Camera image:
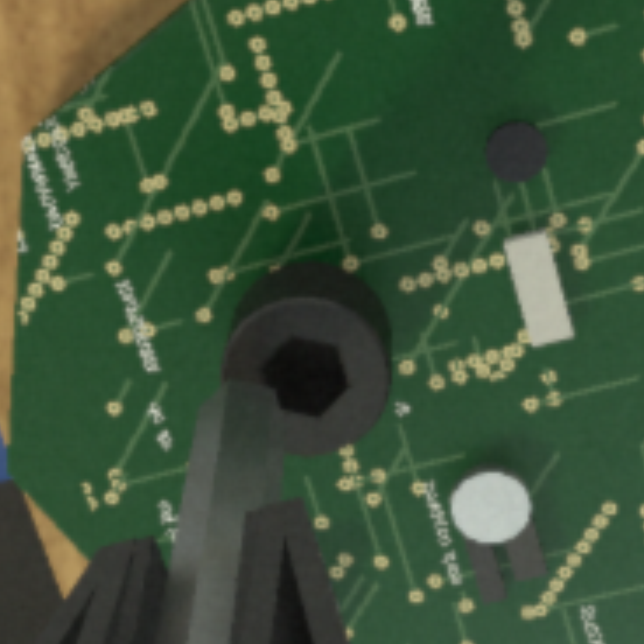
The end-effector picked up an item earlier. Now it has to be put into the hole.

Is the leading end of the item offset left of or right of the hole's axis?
left
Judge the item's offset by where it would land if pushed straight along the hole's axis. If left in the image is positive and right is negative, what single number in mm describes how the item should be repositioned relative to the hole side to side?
-5 mm
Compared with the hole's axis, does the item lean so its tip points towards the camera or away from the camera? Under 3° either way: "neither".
neither
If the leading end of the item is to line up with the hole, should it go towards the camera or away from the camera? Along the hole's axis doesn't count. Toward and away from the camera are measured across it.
towards
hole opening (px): [305, 379]
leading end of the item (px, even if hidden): [243, 415]
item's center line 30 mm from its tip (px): [222, 573]
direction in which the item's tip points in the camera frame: [0.08, -0.38, 0.92]
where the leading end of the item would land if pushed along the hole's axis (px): [245, 402]
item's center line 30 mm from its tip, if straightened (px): [213, 564]
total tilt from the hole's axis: 2°
